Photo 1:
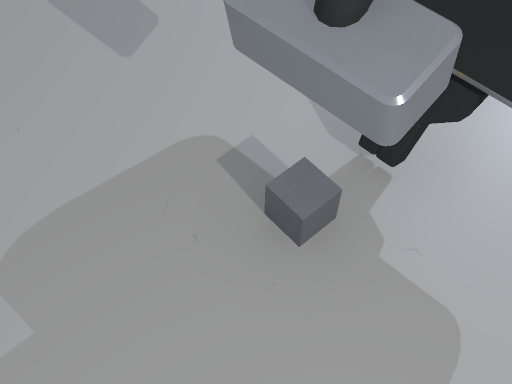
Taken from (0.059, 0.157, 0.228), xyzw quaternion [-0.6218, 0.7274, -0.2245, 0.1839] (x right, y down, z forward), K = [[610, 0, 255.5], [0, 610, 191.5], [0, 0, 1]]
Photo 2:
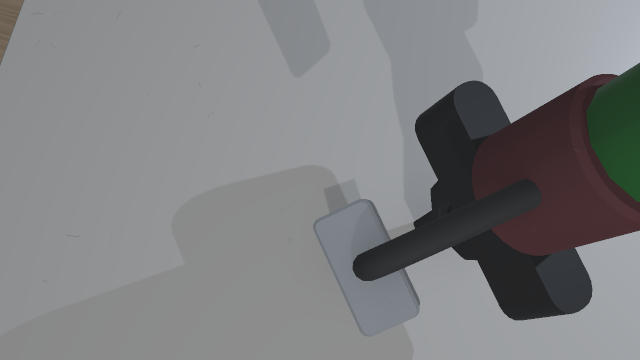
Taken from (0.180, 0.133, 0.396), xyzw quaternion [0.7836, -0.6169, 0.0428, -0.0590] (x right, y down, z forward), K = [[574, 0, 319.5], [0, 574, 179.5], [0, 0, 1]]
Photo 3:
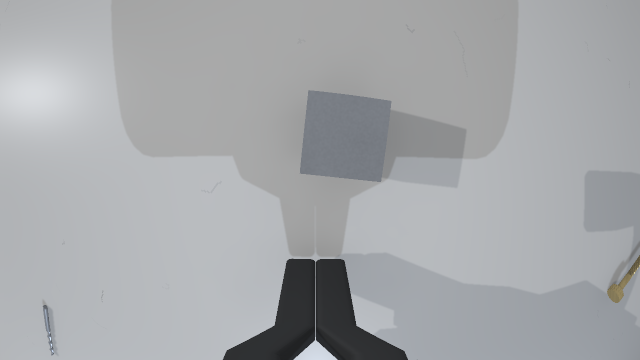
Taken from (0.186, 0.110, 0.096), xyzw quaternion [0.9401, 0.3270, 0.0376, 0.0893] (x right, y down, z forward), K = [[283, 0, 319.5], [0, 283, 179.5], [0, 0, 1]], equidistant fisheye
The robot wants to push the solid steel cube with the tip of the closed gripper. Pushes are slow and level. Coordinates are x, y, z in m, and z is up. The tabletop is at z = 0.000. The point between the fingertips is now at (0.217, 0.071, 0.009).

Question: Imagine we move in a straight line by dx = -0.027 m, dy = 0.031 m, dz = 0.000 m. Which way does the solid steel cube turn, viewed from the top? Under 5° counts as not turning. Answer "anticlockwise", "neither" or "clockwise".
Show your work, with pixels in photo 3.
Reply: The push goes from (315, 271) to (308, 151).
In photo 3, it goes mostly up.
The center of mass is at (342, 135).
The push's line passes left of the center of mass.
Pushing up, left of the center of mass, turns it clockwise.
Answer: clockwise
